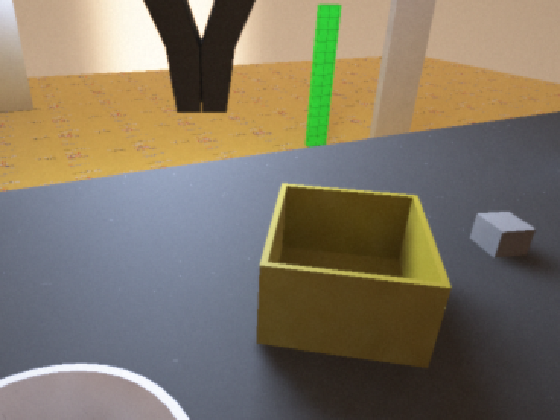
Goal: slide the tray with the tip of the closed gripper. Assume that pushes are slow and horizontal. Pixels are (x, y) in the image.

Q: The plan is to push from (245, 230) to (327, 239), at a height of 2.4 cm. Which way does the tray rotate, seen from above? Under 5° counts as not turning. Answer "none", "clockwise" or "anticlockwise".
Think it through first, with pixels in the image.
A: In the image, it goes mostly right.
The center of mass is at (343, 270).
The push's line passes above the center of mass.
Pushing right, above the center of mass, turns it clockwise.
Answer: clockwise
